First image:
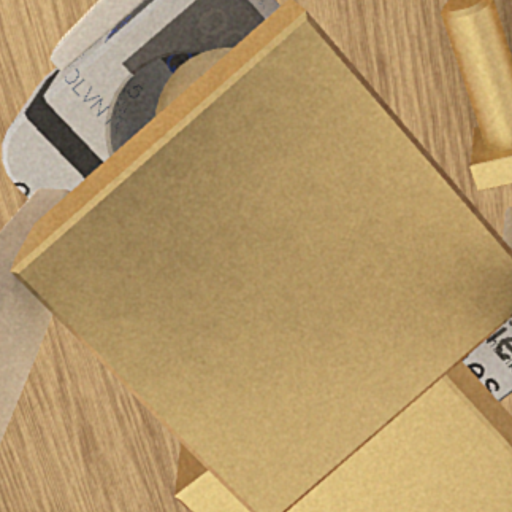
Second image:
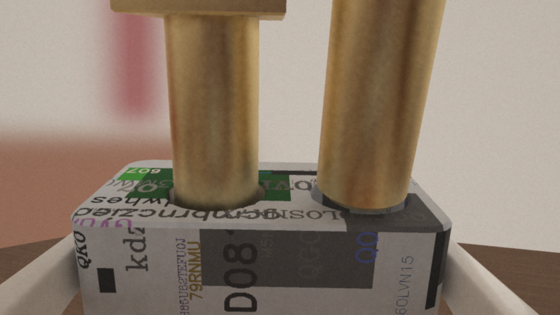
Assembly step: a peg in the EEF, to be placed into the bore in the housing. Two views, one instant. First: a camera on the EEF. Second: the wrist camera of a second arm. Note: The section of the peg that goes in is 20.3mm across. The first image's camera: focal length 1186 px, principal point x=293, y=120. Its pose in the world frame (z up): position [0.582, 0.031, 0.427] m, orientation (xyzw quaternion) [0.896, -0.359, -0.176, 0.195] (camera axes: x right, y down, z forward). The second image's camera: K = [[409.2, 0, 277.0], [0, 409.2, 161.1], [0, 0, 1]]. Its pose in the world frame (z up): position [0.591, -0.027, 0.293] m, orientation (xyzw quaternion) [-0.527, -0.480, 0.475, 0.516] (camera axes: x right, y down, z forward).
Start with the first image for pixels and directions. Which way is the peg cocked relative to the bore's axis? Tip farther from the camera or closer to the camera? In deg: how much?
7° farther
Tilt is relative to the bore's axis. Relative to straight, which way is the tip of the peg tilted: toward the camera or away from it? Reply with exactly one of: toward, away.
away
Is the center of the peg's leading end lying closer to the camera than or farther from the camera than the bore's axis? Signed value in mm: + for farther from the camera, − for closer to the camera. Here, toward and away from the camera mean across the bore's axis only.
-4
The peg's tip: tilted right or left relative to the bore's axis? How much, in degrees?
4° left
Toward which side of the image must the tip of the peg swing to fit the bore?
Right
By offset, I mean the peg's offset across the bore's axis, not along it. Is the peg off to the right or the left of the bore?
It's off to the right.
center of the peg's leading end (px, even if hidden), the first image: x=228, y=117
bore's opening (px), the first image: x=192, y=134
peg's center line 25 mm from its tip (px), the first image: x=242, y=156
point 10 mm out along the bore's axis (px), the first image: x=187, y=156
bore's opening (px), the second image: x=358, y=193
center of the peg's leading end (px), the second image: x=360, y=192
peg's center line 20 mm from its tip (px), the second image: x=372, y=108
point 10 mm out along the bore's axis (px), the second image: x=361, y=153
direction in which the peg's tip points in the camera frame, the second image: [-0.04, 0.90, 0.43]
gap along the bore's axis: 3 mm
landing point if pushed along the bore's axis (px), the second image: x=359, y=202
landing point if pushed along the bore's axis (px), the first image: x=228, y=112
